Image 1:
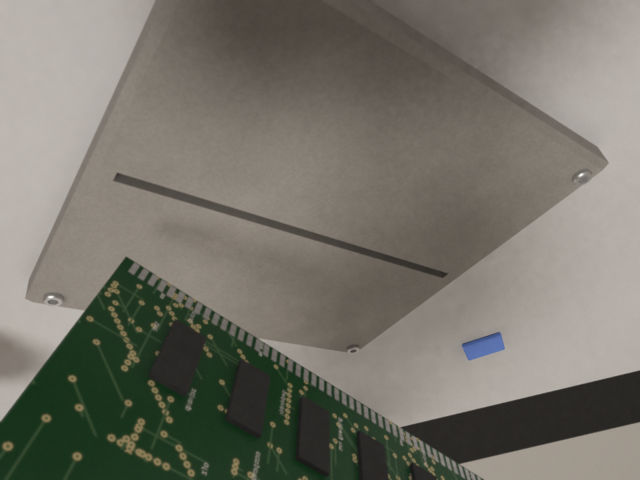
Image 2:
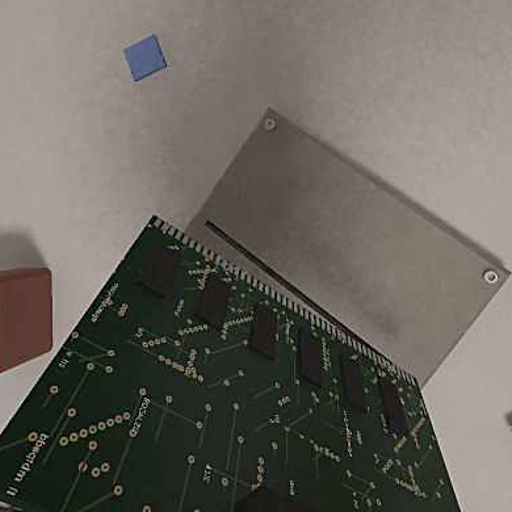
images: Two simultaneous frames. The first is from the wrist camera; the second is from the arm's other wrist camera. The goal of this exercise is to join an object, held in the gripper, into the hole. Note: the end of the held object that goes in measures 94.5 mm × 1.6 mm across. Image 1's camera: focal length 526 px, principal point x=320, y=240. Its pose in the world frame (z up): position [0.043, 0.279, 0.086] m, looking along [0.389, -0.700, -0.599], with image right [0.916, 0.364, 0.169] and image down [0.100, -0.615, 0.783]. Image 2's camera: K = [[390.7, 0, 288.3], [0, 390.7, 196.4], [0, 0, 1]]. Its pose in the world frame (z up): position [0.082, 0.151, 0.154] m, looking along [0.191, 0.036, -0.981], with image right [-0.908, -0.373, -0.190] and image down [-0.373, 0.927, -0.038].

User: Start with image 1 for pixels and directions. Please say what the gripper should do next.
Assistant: Swing the object's rear end 7° right and 28° farther from the camera, pivoting on its leading end. Roll it 5° counterclockwise, as seen from its rear end. Shift the object 4.4 mm right and 4.6 mm closer to the camera. Then guide it straight in.
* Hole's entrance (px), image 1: x=313, y=236
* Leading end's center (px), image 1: x=322, y=381
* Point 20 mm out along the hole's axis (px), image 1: x=328, y=306
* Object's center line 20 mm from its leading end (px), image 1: x=321, y=457
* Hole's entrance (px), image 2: x=302, y=297
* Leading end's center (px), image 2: x=297, y=306
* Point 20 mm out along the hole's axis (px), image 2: x=293, y=310
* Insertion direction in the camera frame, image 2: [0.19, 0.04, 0.98]
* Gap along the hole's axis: 34.9 mm
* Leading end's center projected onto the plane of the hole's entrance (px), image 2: x=313, y=284
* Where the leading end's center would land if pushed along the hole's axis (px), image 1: x=298, y=250
